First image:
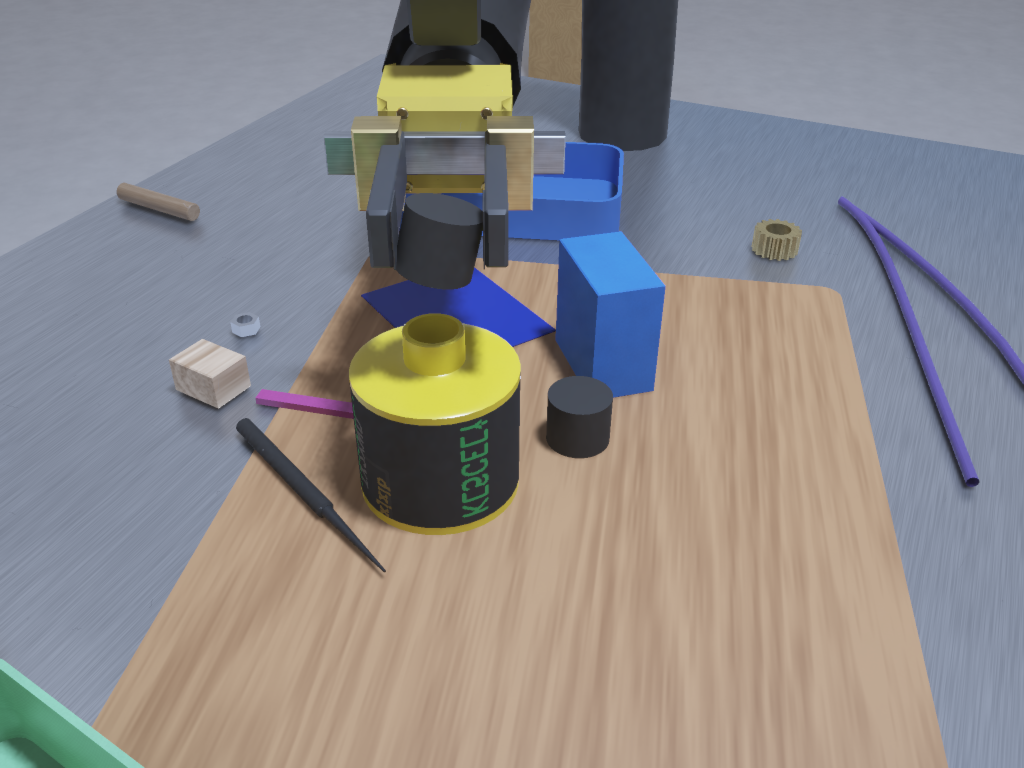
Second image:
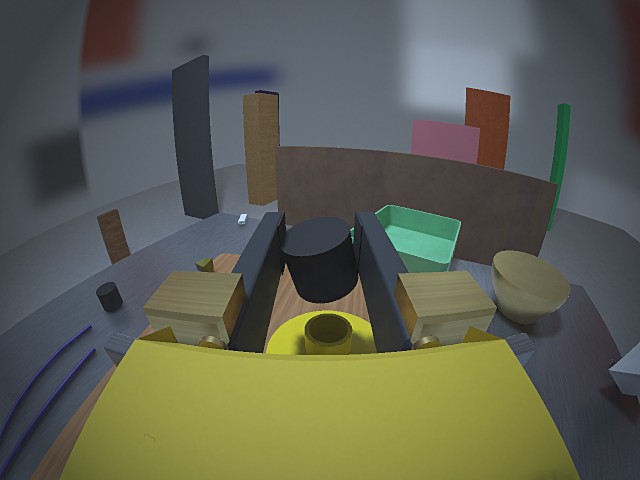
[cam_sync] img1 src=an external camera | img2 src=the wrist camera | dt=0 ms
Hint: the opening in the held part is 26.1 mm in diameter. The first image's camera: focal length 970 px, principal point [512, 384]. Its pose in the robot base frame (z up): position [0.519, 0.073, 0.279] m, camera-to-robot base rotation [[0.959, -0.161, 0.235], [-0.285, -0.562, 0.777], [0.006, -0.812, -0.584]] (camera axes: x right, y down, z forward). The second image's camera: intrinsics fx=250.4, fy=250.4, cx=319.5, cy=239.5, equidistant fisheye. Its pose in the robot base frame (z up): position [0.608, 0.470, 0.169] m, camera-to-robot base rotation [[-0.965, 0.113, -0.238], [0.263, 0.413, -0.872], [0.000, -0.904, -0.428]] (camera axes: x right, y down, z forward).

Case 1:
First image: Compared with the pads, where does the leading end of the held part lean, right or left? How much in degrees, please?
Left, 13°
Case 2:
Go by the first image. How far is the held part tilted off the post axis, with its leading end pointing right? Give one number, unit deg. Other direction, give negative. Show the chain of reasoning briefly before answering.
Leading end at [432, 271]
20 mm back along its center line: [443, 221]
If it were straight, that would be at [430, 222]
The difference has a component of 12.9 px right
At about 2.82 px/mm, that's 12.9 / 2.82 = 4.6 mm
Its tail end leans asin(4.6 / 20) = 13° that way, so its leading end points left
=> -13
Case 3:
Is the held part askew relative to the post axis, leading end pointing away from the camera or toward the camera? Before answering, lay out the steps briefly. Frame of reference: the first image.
If it were straight, the held part would be seen about 61° from end-on
It's seen about 67° from end-on
Its tail end leans 67 - 61 = 6° away from the camera, so its leading end points toward the camera
=> Toward
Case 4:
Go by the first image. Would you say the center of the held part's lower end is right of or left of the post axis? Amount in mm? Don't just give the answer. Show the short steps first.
Leading end at [432, 271], post at [433, 329]
Gap along the axis ≈ 27.2 mm
Pushed straight on, it lands at [435, 334]
Its miss has a component of 2.2 px right
Scale that way ≈ 2.61 px/mm
Offset = 2.2 / 2.61 = 0.8 mm
=> Right, 0.8 mm
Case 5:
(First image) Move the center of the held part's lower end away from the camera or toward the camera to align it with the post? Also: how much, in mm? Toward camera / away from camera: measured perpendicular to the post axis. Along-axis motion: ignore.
Away, 3.7 mm
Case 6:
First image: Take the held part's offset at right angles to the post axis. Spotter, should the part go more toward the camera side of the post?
No
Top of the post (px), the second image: [328, 328]
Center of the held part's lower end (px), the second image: [326, 280]
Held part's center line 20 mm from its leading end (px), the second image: [316, 244]
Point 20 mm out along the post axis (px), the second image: [329, 298]
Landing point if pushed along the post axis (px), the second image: [326, 323]
